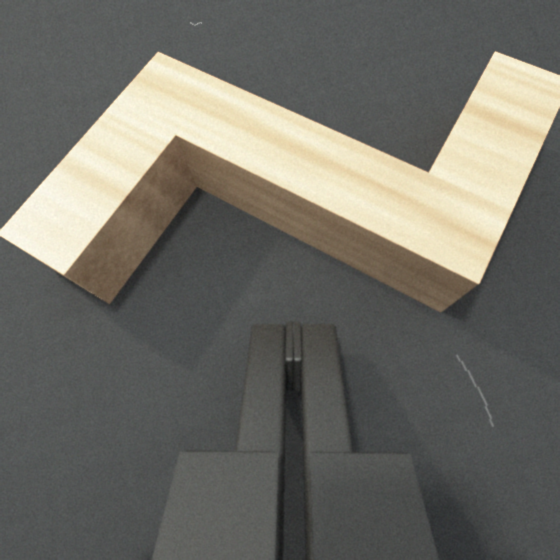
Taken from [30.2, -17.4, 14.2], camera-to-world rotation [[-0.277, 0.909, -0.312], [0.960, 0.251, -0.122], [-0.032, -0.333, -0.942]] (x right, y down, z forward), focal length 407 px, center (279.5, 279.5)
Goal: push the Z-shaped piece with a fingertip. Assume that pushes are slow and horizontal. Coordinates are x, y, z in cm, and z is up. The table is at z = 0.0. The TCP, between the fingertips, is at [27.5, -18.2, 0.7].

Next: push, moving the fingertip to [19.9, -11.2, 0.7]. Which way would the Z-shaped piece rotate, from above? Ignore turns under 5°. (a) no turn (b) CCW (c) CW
b

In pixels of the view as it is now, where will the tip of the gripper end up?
[528, 190]

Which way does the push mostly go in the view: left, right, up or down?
right

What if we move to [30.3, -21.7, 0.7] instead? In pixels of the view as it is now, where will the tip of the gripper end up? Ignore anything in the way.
[167, 389]

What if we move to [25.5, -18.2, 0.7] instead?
[308, 281]
